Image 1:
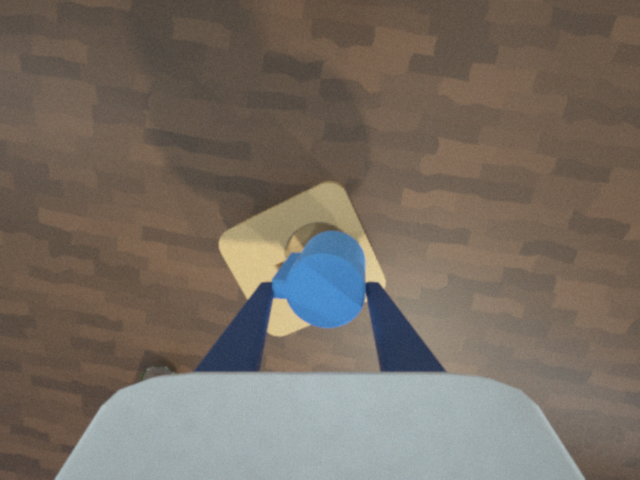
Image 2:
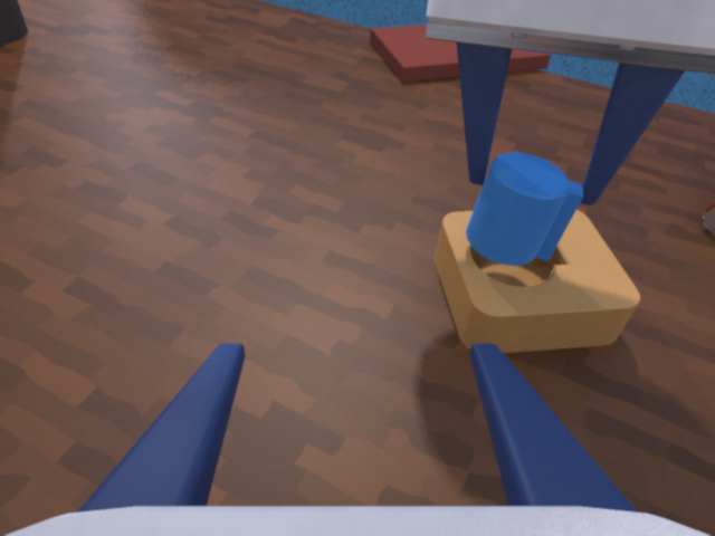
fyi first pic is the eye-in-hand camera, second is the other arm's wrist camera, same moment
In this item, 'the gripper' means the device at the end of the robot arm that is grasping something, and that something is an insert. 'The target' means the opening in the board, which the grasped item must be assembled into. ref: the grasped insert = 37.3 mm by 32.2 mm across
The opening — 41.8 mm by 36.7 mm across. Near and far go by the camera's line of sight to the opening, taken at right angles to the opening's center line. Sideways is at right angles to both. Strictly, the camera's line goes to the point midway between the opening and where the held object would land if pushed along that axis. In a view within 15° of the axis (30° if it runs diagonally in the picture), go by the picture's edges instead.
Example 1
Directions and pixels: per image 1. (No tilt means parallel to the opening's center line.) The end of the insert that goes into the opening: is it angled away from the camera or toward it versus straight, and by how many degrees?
Toward the camera, 3.5°
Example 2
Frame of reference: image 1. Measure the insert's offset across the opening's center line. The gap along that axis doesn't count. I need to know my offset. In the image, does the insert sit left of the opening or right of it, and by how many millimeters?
Right of it, 7 mm
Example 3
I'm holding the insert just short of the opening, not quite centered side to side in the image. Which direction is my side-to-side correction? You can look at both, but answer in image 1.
Leftward.
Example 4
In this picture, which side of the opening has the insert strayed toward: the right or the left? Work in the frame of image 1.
It has strayed toward the right.
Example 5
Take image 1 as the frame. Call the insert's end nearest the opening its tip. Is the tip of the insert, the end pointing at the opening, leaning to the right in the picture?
Yes
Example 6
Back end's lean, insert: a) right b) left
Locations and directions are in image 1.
b
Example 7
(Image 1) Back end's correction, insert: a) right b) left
a
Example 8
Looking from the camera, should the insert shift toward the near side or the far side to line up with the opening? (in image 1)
Far side
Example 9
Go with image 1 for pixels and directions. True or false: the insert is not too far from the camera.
True
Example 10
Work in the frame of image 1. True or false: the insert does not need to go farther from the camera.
False
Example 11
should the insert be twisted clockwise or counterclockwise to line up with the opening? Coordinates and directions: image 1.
counterclockwise
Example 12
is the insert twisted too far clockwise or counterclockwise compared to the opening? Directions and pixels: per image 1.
clockwise
